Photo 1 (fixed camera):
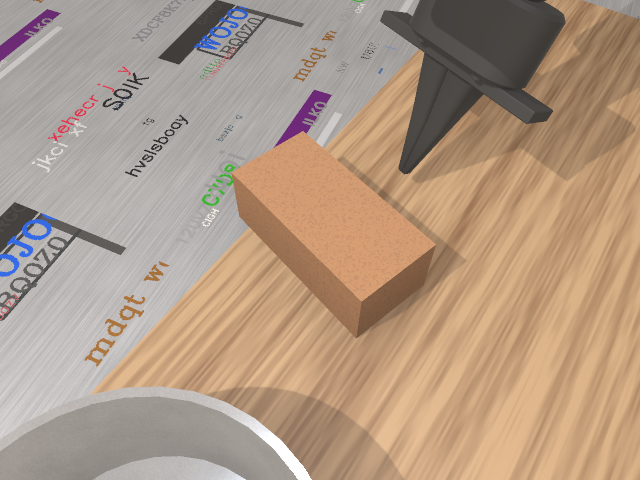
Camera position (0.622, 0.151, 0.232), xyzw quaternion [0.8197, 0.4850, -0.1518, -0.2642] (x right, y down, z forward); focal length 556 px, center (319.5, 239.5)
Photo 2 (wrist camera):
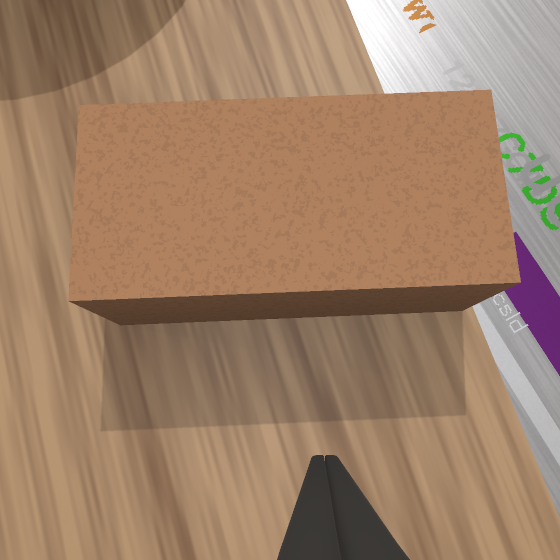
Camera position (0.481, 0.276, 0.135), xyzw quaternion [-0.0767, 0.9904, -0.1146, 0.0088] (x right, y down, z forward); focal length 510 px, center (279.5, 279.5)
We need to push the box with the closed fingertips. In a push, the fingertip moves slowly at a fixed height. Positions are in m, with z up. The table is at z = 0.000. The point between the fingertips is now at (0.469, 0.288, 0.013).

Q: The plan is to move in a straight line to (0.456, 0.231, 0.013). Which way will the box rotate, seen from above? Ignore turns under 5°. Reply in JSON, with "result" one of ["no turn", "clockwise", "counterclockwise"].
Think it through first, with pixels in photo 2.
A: The push goes from (324, 461) to (405, 232).
In photo 2, it goes mostly up.
The center of mass is at (289, 218). Projected to the push's height, it's at (288, 223).
The push's line passes right of the center of mass.
Pushing up, right of the center of mass, turns it counterclockwise.
Answer: {"result": "counterclockwise"}

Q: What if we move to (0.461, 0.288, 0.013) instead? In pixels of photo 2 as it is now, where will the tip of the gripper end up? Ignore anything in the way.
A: (356, 467)

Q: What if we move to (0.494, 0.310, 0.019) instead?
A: (192, 554)

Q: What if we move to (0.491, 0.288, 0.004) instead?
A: (229, 442)
